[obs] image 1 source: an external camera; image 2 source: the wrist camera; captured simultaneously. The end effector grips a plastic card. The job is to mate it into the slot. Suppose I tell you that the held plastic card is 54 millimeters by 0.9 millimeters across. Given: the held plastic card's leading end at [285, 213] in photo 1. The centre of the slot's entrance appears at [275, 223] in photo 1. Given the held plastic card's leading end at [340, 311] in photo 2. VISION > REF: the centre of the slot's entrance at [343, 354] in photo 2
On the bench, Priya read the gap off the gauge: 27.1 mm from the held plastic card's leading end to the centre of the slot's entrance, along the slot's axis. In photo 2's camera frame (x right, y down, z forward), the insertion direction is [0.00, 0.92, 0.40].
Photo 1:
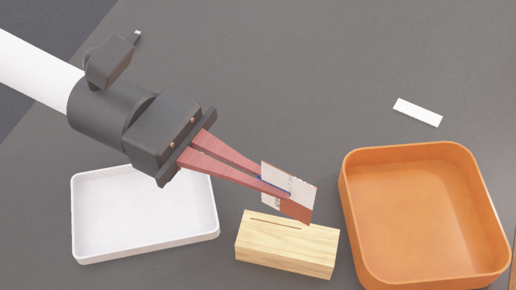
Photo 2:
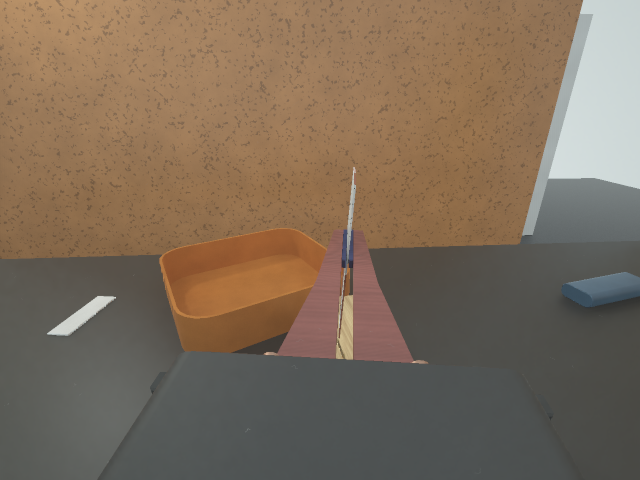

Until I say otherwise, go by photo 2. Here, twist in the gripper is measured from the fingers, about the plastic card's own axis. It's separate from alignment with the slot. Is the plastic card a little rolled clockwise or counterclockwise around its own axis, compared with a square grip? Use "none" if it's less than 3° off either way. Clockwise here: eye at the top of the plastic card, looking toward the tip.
none
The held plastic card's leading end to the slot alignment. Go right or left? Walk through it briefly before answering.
Tip at [340, 311], slot at [343, 354]
Gap along the axis ≈ 27.1 mm
Pushed straight in, it lands at [339, 345]
Its miss has a component of 3.6 px left
Scale that way ≈ 1.53 px/mm
Offset = 3.6 / 1.53 = 2.4 mm
Final answer: Right
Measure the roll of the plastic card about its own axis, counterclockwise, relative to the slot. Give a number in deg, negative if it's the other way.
-17
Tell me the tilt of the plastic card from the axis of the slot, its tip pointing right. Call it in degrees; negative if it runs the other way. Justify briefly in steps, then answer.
Tip at [340, 311]
50 mm back along its center line: [348, 237]
If it were straight, that would be at [342, 237]
The difference has a component of 5.9 px right
At about 1.75 px/mm, that's 5.9 / 1.75 = 3.4 mm
Its top leans asin(3.4 / 50) = 4° that way, so its tip points left
Final answer: -4
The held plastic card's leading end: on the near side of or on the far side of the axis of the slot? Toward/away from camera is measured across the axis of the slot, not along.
Far side
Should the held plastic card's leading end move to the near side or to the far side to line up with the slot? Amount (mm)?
Near side, 8.8 mm
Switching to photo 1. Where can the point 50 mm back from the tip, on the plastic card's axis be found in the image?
[287, 192]
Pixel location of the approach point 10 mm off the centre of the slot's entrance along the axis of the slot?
[275, 219]
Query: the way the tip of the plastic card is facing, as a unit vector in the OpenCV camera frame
[0.01, 0.50, 0.86]
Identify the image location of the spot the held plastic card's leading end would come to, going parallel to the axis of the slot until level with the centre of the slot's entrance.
[284, 225]
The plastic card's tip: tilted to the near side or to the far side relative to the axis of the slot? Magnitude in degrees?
Far side, 4°
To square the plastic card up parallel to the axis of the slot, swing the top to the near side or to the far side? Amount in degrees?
Far side, 4°
